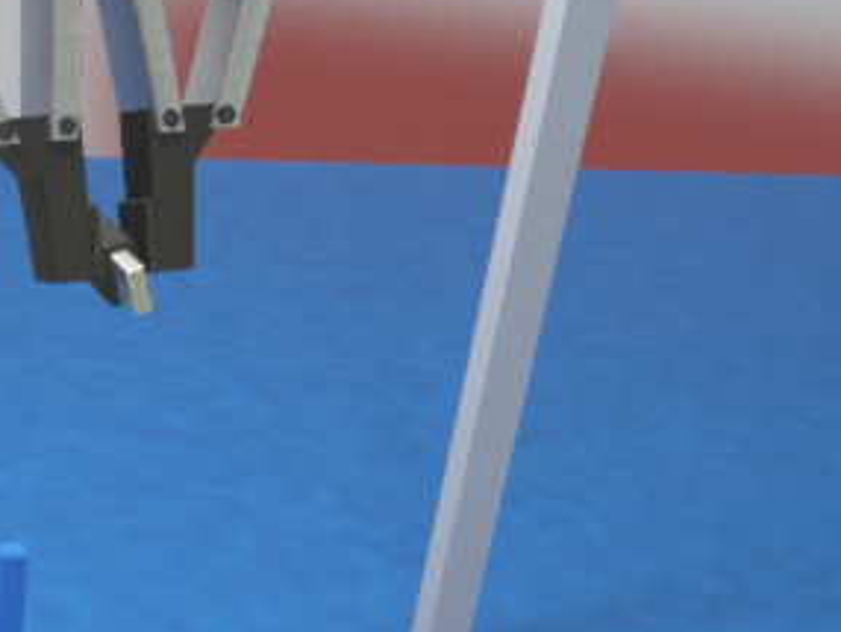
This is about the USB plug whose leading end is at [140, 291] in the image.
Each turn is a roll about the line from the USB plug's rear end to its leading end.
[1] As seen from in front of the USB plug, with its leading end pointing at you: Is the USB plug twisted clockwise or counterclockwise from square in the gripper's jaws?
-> Counterclockwise
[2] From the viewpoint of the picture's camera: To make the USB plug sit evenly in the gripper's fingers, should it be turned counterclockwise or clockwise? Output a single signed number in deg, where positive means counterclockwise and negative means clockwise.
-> -15
